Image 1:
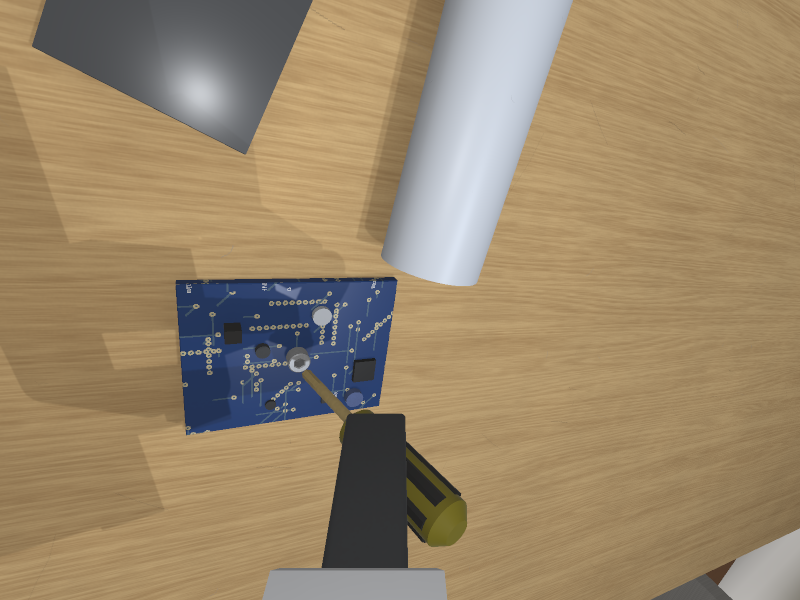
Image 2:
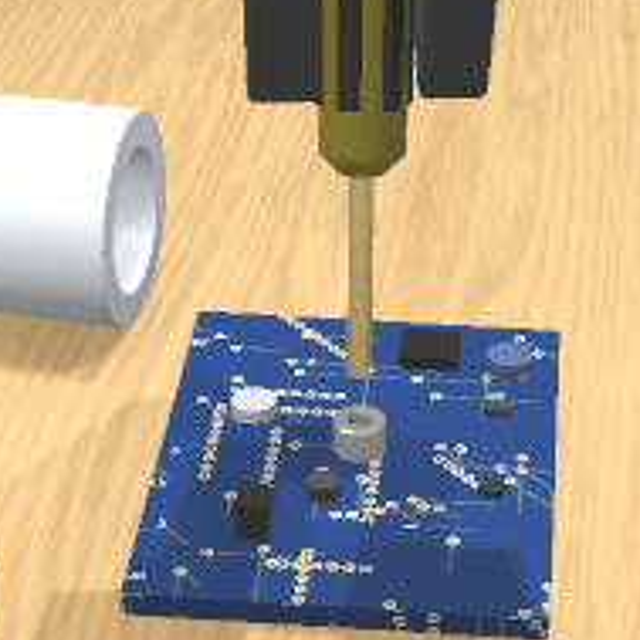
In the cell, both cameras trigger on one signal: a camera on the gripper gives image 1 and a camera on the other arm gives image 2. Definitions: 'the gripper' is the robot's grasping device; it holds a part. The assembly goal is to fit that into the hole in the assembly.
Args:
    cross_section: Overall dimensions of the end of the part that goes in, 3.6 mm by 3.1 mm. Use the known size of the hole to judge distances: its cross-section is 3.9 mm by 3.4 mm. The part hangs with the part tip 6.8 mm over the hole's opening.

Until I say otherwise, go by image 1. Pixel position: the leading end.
[305, 373]
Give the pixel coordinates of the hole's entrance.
[299, 363]
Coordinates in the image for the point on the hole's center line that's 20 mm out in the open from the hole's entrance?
[311, 396]
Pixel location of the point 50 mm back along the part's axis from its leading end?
[391, 463]
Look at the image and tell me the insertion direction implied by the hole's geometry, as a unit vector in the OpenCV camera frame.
[-0.40, -0.41, 0.82]
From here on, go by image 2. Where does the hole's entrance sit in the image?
[359, 418]
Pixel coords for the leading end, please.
[359, 376]
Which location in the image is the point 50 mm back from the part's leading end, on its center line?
[363, 34]
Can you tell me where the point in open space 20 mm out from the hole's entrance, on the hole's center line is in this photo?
[360, 302]
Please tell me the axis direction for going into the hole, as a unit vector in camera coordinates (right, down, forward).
[-0.02, 0.79, 0.62]
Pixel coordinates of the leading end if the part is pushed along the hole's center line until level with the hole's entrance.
[358, 415]
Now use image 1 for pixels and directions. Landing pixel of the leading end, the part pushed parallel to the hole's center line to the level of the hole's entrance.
[302, 362]
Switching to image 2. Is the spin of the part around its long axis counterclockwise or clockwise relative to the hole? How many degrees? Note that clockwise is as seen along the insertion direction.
Unclear from this view: somewhere between 16° clockwise and 13° counterclockwise. I'd look again from closer, or from another side.
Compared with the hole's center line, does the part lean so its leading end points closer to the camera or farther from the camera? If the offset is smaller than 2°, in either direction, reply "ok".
closer
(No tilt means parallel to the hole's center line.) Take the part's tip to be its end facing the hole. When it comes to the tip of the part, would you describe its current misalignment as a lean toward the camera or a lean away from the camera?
Toward
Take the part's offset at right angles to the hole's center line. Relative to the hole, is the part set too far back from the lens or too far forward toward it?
Too far back from the lens, 1 mm.
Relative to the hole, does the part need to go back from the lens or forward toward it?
Forward toward the lens, 1 mm.
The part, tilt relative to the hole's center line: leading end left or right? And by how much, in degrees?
0°
